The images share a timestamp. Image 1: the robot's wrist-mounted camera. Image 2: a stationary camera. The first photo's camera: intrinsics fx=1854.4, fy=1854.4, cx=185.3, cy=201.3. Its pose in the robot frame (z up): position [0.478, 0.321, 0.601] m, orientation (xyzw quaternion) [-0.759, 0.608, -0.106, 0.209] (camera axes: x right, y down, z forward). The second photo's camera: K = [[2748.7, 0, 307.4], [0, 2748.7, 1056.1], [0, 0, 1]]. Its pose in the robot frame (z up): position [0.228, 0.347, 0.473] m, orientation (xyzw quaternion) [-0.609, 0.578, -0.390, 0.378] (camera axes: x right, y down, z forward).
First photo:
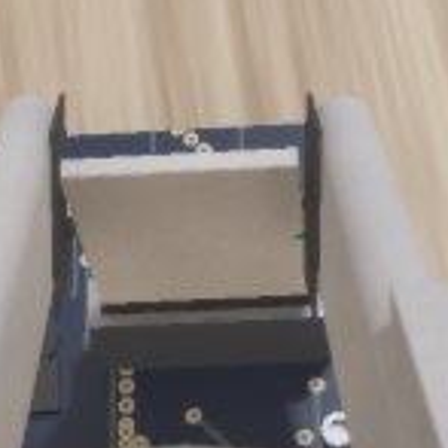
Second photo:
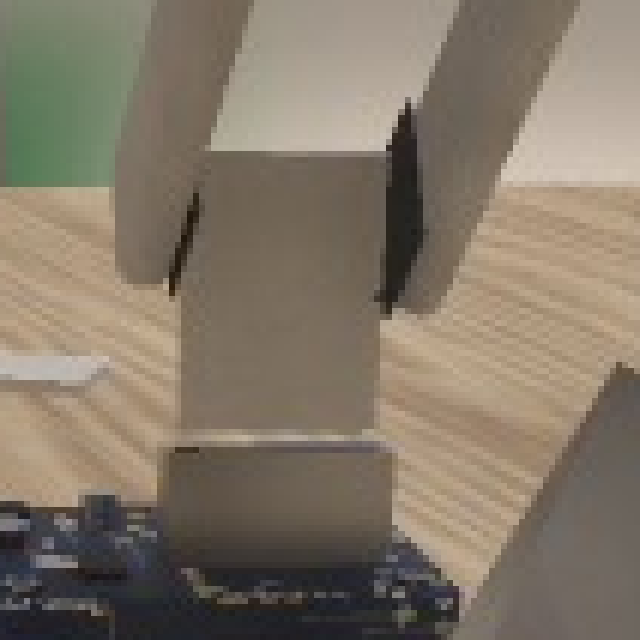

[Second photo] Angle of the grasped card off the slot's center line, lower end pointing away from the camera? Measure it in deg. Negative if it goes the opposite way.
0.1
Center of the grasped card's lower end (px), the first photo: (205, 291)
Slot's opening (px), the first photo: (207, 297)
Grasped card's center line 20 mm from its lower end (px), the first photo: (189, 215)
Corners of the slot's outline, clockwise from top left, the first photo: (101, 290), (313, 281), (314, 304), (101, 314)
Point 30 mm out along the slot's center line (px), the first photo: (183, 180)
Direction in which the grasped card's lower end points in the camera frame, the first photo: [0.10, 0.44, 0.89]
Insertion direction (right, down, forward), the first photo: [0.09, 0.45, 0.89]
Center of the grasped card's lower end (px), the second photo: (277, 429)
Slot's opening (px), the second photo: (276, 447)
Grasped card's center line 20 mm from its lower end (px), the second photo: (282, 257)
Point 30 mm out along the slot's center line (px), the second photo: (285, 187)
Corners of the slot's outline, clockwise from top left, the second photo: (172, 445), (374, 443), (380, 449), (176, 451)
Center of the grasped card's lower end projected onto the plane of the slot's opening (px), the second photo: (276, 447)
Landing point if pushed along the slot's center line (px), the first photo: (207, 298)
